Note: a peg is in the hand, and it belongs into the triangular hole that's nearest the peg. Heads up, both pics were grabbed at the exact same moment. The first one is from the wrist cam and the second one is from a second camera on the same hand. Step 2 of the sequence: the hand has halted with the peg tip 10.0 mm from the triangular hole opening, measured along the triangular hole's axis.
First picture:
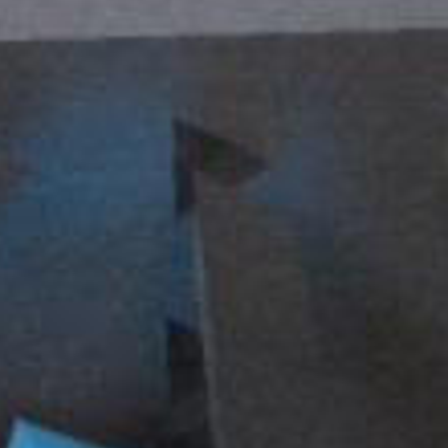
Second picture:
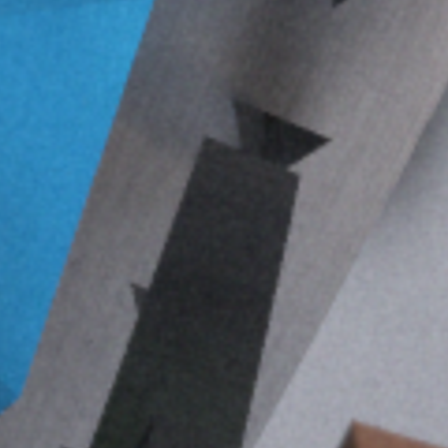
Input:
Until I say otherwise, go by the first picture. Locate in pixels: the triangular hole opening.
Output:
(207, 166)
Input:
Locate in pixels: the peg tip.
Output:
(225, 213)
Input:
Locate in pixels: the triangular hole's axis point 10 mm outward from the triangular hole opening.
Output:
(211, 196)
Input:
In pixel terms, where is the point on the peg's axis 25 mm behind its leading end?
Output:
(238, 301)
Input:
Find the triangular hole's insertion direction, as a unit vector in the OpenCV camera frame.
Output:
[-0.16, -0.37, 0.92]
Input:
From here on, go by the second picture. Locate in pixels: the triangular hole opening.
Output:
(271, 144)
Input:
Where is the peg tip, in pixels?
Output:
(242, 176)
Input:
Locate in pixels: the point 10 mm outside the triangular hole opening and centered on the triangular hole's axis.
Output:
(263, 172)
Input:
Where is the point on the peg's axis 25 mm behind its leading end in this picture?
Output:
(218, 258)
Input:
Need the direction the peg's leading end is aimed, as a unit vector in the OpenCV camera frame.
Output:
[0.18, -0.38, 0.91]
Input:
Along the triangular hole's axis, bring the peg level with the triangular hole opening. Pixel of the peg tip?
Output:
(251, 147)
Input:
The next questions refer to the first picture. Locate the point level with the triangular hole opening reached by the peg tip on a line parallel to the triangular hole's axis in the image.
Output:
(220, 182)
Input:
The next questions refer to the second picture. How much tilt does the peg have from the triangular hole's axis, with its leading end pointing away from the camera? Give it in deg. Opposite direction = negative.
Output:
0
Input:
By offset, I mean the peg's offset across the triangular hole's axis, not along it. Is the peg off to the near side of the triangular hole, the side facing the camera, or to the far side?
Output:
far
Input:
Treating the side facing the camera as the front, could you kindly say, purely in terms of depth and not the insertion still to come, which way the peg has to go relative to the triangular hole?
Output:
Toward the front
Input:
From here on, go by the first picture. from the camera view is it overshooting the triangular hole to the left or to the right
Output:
to the right
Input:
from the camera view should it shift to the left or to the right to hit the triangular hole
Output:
to the left
